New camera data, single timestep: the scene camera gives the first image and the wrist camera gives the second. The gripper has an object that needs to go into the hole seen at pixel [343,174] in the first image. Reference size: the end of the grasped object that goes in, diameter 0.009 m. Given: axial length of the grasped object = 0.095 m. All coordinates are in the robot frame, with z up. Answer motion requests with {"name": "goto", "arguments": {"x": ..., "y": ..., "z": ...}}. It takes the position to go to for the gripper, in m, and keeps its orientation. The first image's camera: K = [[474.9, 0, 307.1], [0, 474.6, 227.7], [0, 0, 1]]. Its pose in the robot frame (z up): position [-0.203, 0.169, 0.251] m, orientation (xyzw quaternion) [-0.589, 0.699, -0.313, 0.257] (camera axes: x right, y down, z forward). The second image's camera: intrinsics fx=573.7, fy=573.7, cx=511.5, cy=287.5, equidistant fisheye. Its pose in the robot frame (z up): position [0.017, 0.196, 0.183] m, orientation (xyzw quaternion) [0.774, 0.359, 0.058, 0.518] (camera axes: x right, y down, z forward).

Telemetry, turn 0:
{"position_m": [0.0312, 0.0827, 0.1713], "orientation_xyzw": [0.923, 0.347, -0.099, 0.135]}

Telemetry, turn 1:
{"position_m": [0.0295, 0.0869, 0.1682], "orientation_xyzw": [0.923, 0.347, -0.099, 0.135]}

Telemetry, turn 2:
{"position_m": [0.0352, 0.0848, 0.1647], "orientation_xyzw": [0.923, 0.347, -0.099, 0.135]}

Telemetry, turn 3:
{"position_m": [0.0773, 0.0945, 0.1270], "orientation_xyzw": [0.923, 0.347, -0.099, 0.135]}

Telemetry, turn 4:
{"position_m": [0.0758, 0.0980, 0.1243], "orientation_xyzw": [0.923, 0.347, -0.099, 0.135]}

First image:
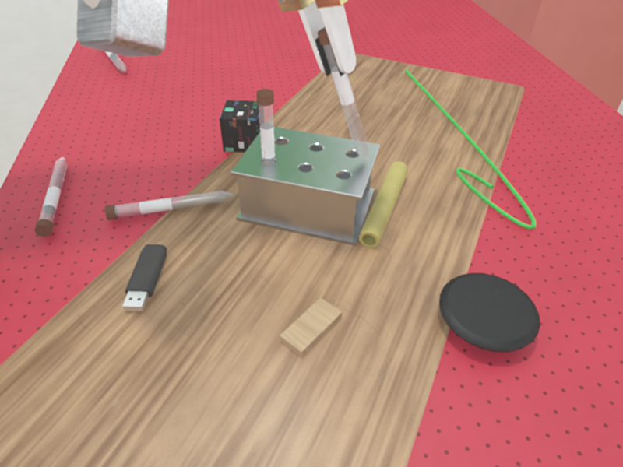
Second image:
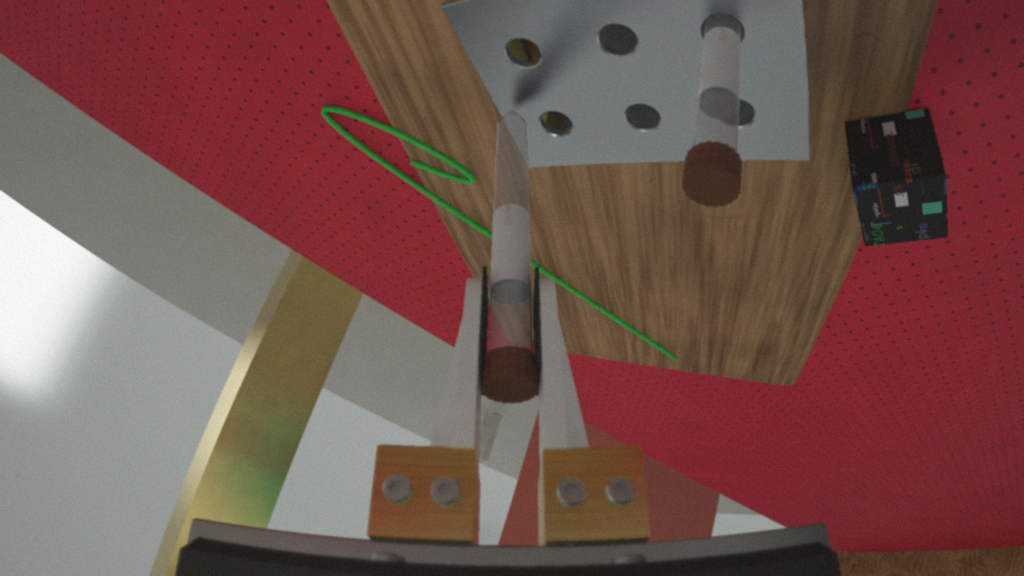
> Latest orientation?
[0.923, 0.347, -0.099, 0.135]

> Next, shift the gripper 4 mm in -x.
{"name": "goto", "arguments": {"x": 0.0718, "y": 0.0980, "z": 0.1243}}

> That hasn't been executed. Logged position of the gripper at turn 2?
[0.0352, 0.0848, 0.1647]

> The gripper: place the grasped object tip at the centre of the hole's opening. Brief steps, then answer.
Now at [0.0758, 0.0980, 0.1243]
Move by [-0.0123, 0.0186, -0.0020]
x: 0.0758 - 0.0123 = 0.0635
y: 0.0980 + 0.0186 = 0.1166
z: 0.1243 - 0.0020 = 0.1223
So: {"name": "goto", "arguments": {"x": 0.0635, "y": 0.1166, "z": 0.1223}}
